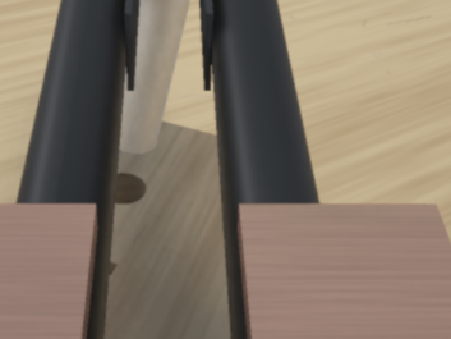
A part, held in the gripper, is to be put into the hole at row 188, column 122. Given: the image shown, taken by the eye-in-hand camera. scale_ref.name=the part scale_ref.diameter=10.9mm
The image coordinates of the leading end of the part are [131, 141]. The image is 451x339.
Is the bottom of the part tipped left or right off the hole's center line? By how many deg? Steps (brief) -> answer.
Bottom at [131, 141]
30 mm back along its center line: [157, 19]
If it were straight, that would be at [136, 18]
The difference has a component of 21.7 px right
At about 5.0 px/mm, that's 21.7 / 5.0 = 4.3 mm
Its top leans asin(4.3 / 30) = 8° that way, so its bottom points left
So: Left, 8°

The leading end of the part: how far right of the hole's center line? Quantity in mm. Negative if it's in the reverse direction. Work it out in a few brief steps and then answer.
Bottom at [131, 141], hole at [122, 188]
Gap along the axis ≈ 21.7 mm
Pushed straight in, it lands at [128, 220]
Its miss has a component of 6.3 px right
Scale that way ≈ 4.31 px/mm
Offset = 6.3 / 4.31 = 1.5 mm
So: 1.5

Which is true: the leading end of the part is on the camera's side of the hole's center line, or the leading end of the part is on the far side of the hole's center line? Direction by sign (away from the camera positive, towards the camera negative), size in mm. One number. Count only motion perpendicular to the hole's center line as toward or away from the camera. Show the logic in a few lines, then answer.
Bottom at [131, 141], hole at [122, 188]
Gap along the axis ≈ 21.7 mm
Pushed straight in, it lands at [128, 220]
Its miss has a component of 31.7 px towards the camera
Scale that way ≈ 2.97 px/mm
Offset = 31.7 / 2.97 = 10.7 mm
So: -10.7
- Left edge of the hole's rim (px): [99, 187]
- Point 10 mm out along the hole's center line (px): [124, 154]
